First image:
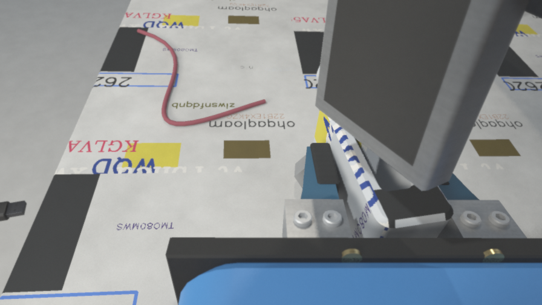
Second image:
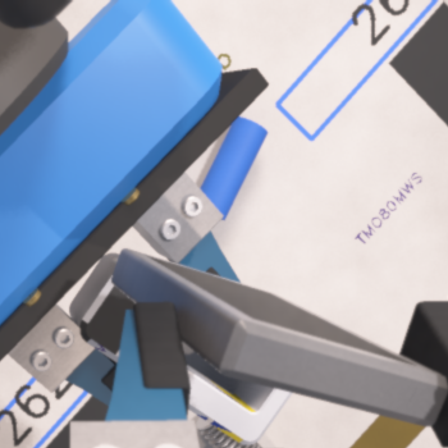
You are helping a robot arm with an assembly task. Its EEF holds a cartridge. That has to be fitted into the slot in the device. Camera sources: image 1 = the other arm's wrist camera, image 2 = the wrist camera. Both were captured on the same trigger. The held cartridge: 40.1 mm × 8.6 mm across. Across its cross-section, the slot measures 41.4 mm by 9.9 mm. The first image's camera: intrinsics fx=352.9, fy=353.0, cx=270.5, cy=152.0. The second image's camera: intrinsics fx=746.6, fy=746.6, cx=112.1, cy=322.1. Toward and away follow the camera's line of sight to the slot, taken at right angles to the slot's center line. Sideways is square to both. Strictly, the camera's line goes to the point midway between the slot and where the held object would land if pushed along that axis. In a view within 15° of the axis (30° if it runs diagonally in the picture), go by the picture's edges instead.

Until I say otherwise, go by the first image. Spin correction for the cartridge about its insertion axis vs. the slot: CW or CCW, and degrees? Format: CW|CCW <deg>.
CW 17

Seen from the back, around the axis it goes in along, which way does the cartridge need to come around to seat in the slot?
Clockwise

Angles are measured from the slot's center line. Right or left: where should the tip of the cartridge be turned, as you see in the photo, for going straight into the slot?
left

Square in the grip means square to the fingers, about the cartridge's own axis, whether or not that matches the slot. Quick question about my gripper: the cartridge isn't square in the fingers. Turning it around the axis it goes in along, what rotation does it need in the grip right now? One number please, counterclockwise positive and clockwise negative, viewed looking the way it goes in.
18°

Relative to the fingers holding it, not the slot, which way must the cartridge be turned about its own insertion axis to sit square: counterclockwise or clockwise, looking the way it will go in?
Counterclockwise

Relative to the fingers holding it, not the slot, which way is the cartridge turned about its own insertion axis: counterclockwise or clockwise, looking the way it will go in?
Clockwise

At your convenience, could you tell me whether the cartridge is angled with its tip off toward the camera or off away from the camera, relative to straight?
Toward

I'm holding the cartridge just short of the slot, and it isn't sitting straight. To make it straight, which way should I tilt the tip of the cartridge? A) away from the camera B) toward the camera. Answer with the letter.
A

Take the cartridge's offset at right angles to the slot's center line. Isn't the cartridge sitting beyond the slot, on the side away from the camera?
No
